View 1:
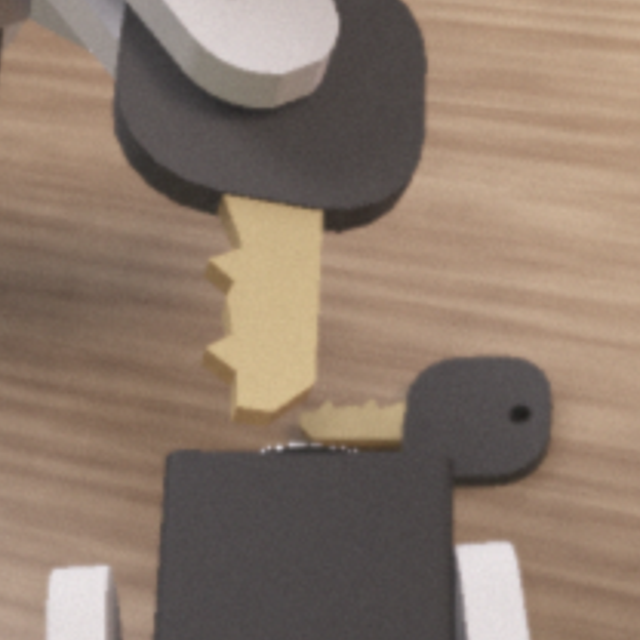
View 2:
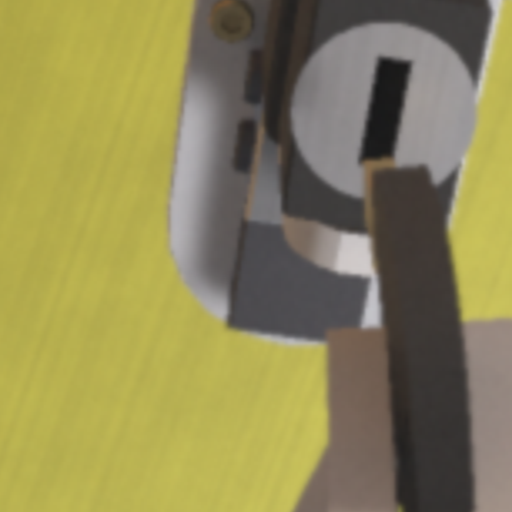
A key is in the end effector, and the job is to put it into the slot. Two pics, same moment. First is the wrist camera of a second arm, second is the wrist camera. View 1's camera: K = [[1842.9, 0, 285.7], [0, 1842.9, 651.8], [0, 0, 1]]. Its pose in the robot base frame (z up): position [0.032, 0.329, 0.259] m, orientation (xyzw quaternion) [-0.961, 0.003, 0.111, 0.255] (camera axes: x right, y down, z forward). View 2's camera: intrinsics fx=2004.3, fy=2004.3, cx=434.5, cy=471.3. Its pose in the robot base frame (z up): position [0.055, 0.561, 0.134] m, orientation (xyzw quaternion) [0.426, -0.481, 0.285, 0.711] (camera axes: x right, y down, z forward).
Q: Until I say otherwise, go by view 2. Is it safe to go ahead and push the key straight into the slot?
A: Not yet. Tilt the key's rear end 2 degrees left, pivoting on its tip. Twist it 14 degrees clockwise, as seen from its rear end. Move the key 1 mm right and 4 mm closer to the camera. Then slide it straight in.
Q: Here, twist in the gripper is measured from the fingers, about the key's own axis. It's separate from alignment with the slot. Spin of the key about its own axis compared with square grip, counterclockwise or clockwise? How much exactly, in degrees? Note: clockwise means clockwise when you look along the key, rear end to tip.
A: 0 degrees
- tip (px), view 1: (251, 416)
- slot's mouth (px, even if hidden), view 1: (310, 497)
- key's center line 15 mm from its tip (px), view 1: (261, 250)
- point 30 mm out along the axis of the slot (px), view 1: (320, 174)
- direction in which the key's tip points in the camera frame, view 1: [-0.05, 0.92, -0.38]
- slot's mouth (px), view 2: (384, 113)
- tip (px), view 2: (379, 199)
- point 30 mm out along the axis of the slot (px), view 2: (407, 268)
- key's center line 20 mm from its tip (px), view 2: (405, 307)
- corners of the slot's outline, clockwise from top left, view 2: (377, 54), (413, 60), (391, 170), (357, 165)
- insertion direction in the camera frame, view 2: [-0.07, -0.50, 0.86]
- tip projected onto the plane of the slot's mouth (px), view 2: (375, 167)
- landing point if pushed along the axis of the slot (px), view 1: (248, 496)
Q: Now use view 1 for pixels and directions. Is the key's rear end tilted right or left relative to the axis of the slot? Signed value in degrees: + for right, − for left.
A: 1
